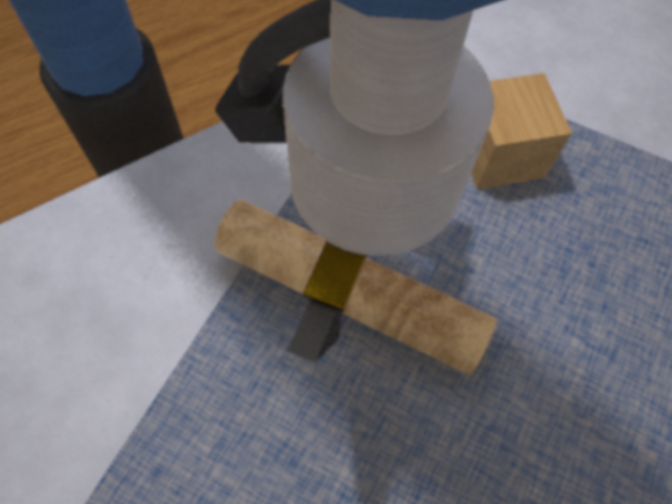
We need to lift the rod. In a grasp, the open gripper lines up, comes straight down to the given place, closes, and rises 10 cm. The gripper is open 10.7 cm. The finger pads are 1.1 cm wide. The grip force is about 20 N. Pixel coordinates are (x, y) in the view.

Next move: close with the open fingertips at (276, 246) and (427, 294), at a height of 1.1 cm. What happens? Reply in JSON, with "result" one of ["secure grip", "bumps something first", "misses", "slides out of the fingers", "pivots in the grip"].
{"result": "bumps something first"}
